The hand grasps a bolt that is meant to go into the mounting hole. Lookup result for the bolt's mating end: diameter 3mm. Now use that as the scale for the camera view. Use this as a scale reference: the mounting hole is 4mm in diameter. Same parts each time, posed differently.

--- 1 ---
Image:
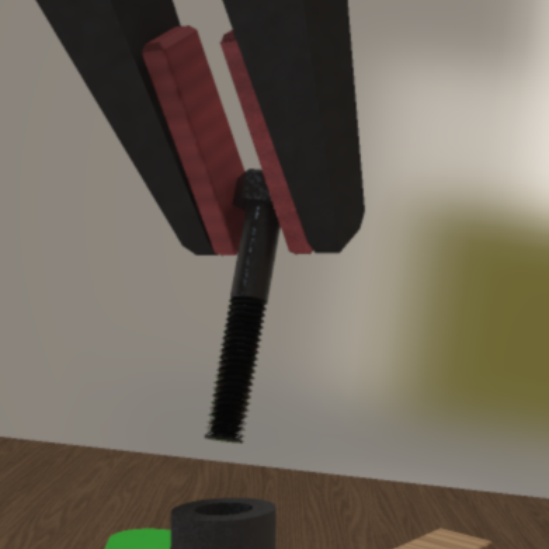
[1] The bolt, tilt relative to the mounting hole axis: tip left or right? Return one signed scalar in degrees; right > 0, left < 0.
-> -9

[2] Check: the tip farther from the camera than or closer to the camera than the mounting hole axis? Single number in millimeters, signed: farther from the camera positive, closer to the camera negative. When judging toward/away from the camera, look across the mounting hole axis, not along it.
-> 2.8

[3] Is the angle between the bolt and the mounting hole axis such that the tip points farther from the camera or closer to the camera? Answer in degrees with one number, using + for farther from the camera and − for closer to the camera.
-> -11
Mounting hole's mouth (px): (223, 508)
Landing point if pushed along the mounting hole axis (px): (222, 500)

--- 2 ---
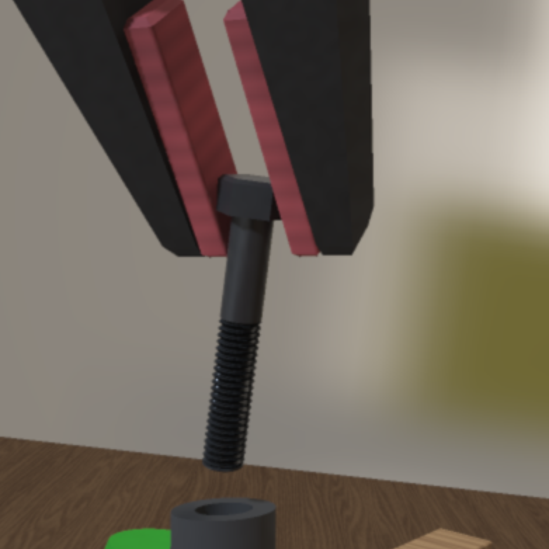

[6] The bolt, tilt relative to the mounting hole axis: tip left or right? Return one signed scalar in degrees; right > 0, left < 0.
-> -6

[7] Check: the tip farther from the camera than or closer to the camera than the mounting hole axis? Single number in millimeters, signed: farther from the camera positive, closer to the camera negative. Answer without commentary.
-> 0.0

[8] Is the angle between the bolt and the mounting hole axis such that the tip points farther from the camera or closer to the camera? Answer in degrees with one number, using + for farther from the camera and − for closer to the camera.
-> 11
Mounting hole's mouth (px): (223, 508)
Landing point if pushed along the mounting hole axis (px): (222, 508)
